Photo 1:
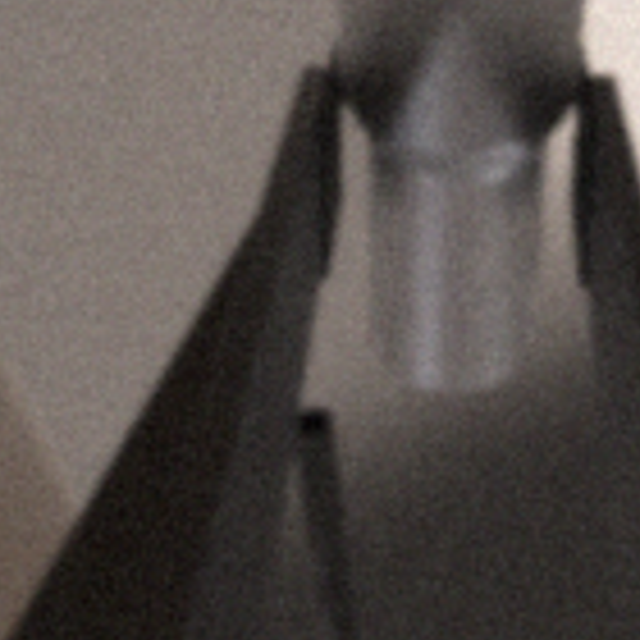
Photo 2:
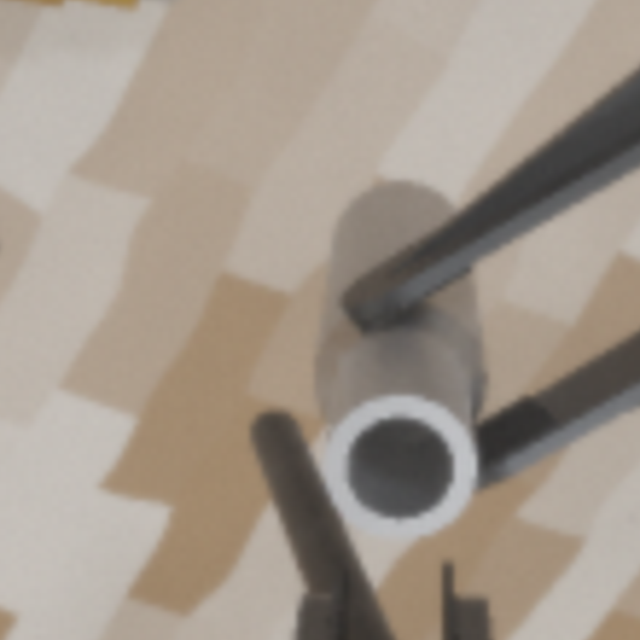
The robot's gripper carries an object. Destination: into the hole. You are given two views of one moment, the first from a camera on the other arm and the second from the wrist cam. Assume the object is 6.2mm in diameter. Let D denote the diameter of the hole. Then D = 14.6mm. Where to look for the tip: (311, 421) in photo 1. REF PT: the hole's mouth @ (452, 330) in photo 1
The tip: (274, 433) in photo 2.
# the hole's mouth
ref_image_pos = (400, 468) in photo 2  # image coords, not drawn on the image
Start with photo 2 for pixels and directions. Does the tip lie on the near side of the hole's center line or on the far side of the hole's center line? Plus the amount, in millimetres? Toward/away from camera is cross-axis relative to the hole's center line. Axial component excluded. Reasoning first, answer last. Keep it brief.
Photo 2: tip at (274, 433), hole at (400, 468)
Photo 1: tip at (311, 421), hole at (452, 330)
Let g be the gap along the axis, d the offset away from photo 2's camera, and s the offset to the right in photo 2
s ≈ -16.1 mm
In photo 2 it looks -4.1 mm out along the axis: 0.34 g + 0.94 d + 0.08 s = -4.1
In photo 1 it looks 12.6 mm out along the axis: 0.71 g - 0.39 d + 0.58 s = 12.6
Solving: g = 24.4 mm, d = -11.8 mm
=> near side, 11.8 mm

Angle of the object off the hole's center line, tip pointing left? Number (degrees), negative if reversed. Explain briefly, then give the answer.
Tip at (274, 433)
50 mm back along its center line: (344, 603)
If it were straight, that would be at (242, 605)
The difference has a component of 101.2 px right
At about 10.46 px/mm, that's 101.2 / 10.46 = 9.7 mm
Its back end leans asin(9.7 / 50) = 11° that way, so its tip points left
=> 11

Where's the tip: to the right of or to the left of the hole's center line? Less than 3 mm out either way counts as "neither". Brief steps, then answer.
Tip at (274, 433), hole at (400, 468)
Gap along the axis ≈ 24.2 mm
Pushed straight in, it lands at (286, 372)
Its miss has a component of 121.9 px left
Scale that way ≈ 7.58 px/mm
Offset = 121.9 / 7.58 = 16.1 mm
=> left

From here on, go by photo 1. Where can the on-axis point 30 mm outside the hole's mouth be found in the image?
(448, 492)

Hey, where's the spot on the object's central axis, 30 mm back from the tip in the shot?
(334, 591)

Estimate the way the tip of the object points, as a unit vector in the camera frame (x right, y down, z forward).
[-0.07, -0.92, -0.40]

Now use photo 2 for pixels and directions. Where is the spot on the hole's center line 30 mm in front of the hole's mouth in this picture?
(399, 555)

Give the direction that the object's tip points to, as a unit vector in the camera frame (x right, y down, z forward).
[-0.20, -0.37, 0.91]

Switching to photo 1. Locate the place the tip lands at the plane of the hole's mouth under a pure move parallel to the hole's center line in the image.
(305, 289)
